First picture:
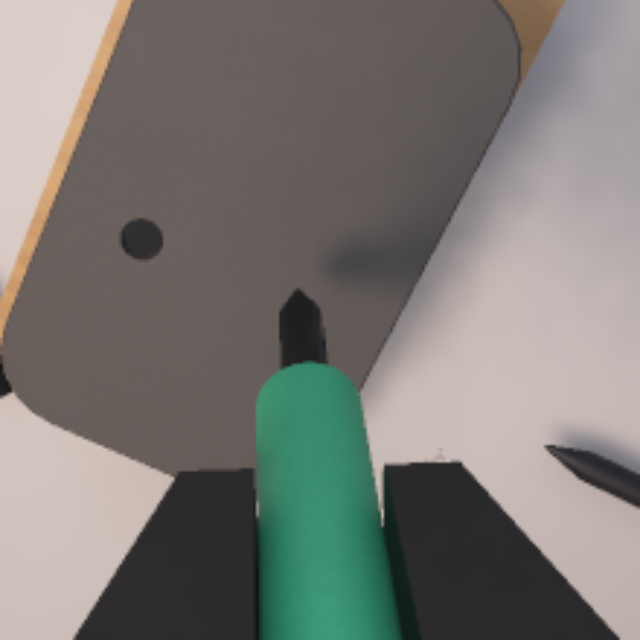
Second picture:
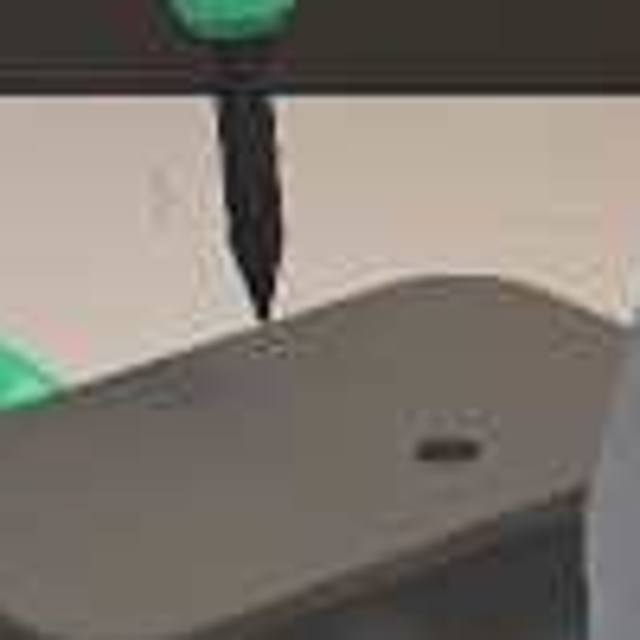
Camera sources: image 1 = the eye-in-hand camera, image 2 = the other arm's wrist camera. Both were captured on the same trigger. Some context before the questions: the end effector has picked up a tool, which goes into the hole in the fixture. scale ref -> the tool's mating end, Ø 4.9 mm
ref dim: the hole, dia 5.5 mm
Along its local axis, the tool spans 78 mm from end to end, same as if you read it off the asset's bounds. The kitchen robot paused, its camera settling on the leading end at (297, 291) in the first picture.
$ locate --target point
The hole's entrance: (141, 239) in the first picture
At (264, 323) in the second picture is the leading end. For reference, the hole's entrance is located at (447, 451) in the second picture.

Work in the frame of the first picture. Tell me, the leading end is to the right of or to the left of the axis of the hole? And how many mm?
20 mm right

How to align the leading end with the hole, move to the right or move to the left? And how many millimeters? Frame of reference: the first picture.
20 mm left

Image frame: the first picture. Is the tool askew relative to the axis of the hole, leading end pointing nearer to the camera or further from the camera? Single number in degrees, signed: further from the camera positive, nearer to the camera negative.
-2

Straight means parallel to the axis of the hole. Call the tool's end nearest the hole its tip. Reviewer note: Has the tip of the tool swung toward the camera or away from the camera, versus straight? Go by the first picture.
The tip has swung 2° toward the camera.

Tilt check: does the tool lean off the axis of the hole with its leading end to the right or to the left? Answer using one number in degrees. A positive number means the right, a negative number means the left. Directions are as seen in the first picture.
-5

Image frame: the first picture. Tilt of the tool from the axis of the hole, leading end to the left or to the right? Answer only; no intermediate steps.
Left
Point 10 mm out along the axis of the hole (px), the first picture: (128, 265)
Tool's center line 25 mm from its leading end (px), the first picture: (307, 392)
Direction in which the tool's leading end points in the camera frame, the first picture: [0.04, -0.38, 0.92]
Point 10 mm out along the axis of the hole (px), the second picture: (444, 342)
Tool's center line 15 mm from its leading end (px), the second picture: (249, 158)
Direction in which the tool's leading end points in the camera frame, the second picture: [0.09, 0.94, 0.31]
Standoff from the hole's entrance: 7 mm
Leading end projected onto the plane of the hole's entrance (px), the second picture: (267, 395)
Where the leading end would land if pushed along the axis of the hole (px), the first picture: (300, 272)

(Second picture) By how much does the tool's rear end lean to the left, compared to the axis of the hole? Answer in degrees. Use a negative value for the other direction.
2

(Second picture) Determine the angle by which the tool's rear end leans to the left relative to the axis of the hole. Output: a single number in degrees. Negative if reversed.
2
